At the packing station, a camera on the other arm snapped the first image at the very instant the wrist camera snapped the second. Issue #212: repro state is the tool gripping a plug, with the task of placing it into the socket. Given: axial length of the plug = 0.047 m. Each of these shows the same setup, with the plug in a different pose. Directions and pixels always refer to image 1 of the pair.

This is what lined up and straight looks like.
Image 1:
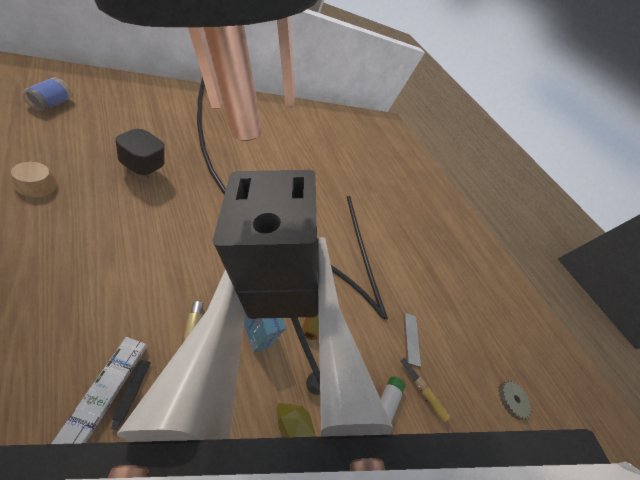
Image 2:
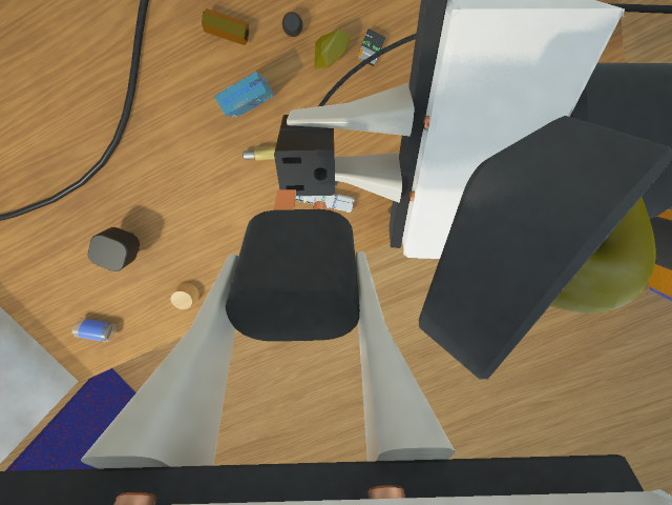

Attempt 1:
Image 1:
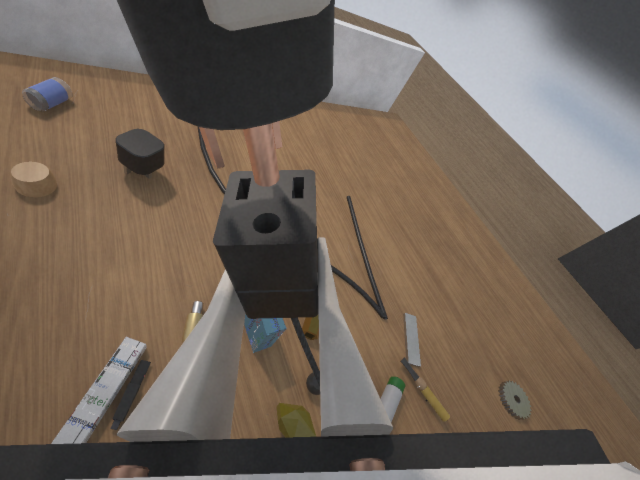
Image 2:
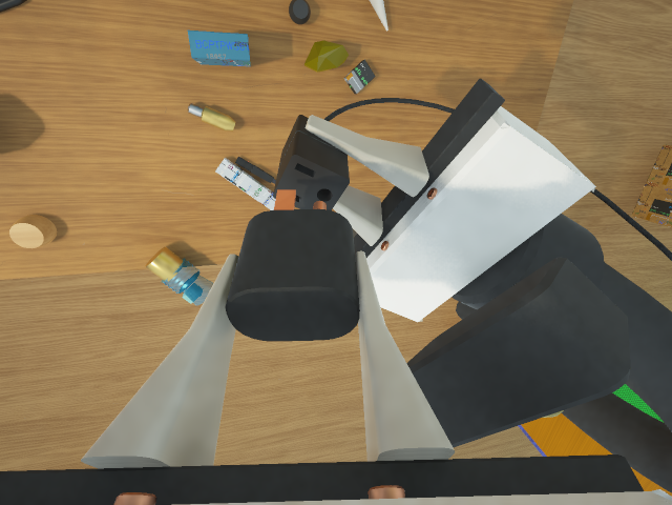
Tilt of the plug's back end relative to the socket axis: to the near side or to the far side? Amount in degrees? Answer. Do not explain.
0.0 degrees
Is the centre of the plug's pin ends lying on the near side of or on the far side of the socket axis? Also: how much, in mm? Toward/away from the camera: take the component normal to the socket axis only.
2 mm to the far side
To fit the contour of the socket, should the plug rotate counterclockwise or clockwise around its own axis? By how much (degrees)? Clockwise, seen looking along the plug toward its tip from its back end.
29.4 degrees clockwise
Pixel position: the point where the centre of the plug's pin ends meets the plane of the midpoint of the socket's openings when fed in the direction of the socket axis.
(262, 198)

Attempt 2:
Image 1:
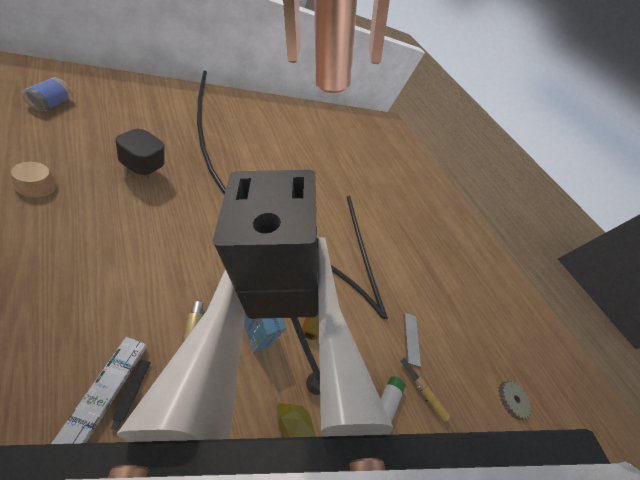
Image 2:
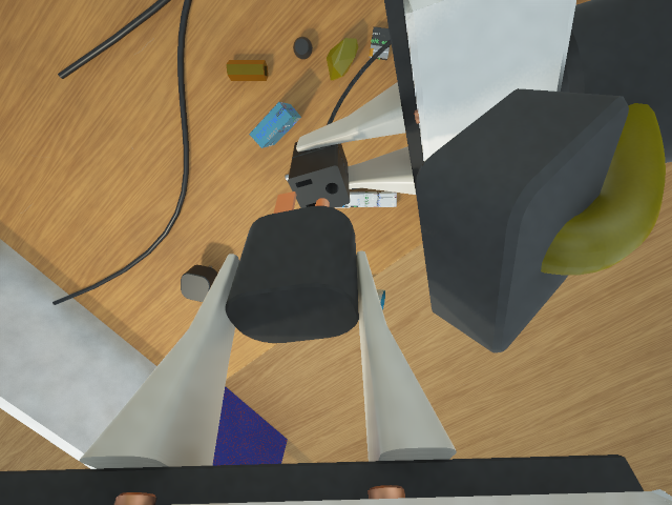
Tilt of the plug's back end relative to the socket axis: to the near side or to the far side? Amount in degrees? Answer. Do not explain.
1.0 degrees to the far side
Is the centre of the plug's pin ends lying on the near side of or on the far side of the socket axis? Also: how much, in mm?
2 mm to the near side
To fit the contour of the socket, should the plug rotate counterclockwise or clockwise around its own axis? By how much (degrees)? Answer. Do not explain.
4.0 degrees counterclockwise
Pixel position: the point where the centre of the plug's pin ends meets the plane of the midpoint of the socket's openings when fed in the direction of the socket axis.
(330, 204)

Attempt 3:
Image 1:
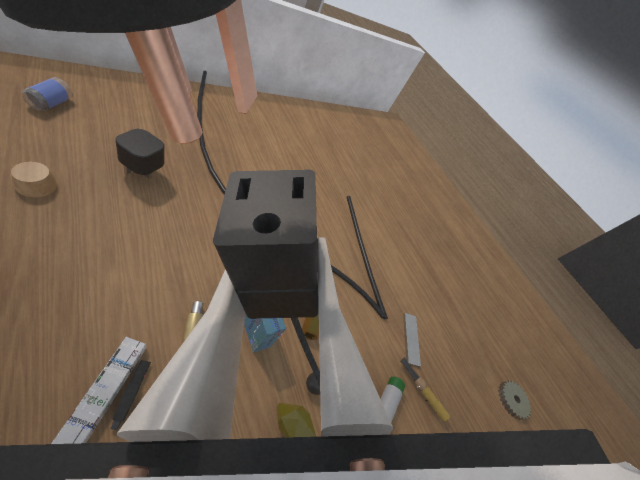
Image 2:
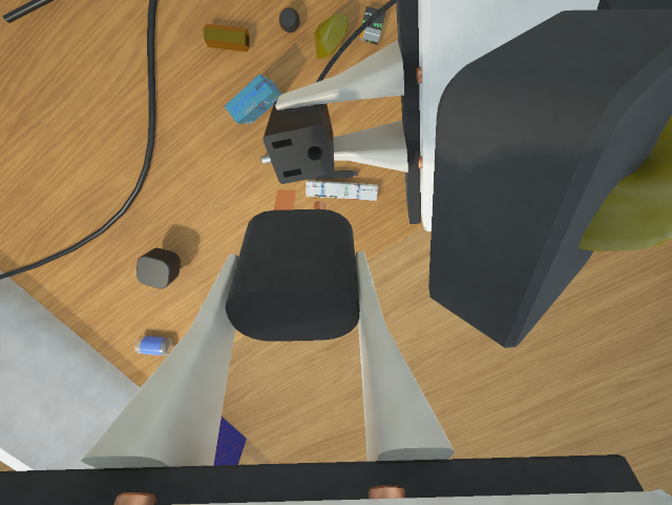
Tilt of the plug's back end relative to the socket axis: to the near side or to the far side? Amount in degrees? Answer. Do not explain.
0.0 degrees
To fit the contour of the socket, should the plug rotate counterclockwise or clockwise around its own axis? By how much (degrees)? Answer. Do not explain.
10.8 degrees counterclockwise
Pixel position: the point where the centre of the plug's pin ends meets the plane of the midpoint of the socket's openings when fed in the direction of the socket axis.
(231, 204)
